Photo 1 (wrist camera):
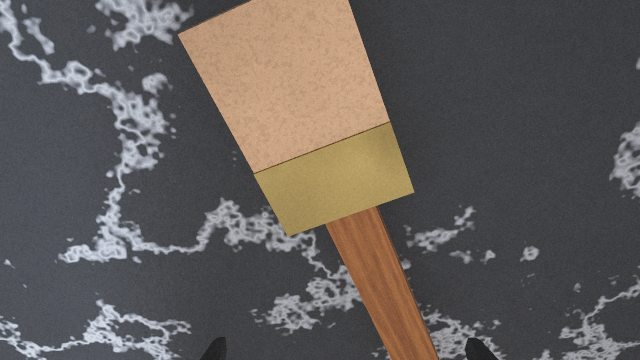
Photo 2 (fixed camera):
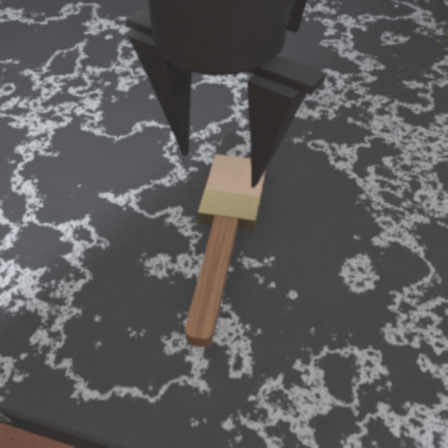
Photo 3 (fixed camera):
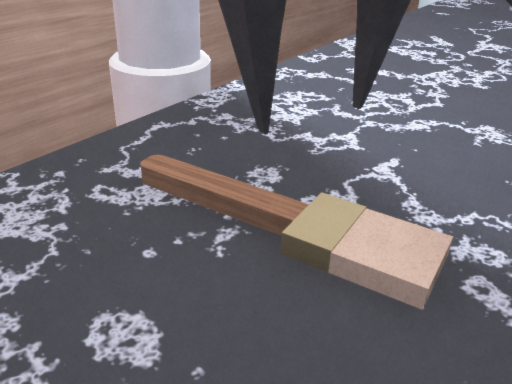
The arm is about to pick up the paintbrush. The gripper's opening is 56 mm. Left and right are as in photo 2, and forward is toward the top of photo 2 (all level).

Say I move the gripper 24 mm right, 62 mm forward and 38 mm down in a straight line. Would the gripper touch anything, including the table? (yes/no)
no
